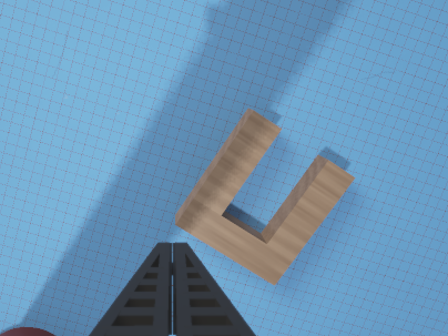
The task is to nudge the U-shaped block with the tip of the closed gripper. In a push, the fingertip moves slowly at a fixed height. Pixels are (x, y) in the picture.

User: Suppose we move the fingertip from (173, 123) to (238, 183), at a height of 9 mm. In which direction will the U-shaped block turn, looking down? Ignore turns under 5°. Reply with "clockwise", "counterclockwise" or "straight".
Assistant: straight
